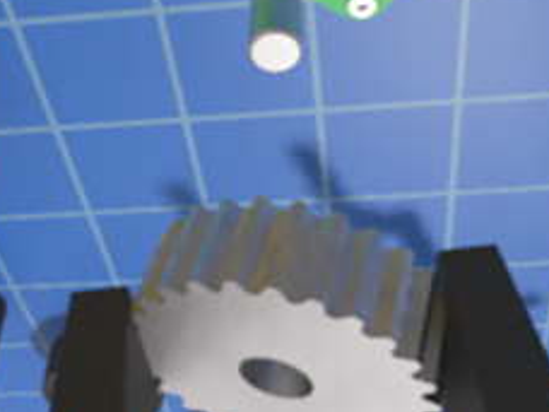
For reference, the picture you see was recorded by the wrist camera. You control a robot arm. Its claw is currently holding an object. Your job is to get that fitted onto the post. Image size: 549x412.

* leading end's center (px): (299, 296)
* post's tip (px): (275, 52)
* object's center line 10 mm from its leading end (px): (278, 368)
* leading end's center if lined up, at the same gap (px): (271, 283)
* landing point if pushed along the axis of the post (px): (297, 66)
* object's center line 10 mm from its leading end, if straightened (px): (300, 370)

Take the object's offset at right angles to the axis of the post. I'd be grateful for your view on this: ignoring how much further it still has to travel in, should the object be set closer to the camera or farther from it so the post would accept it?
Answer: closer

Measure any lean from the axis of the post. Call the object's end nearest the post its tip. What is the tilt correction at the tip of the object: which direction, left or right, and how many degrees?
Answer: Left, 14.4°

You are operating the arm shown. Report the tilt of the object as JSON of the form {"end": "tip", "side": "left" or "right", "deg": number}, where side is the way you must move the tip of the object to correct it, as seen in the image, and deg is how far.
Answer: {"end": "tip", "side": "left", "deg": 14.4}
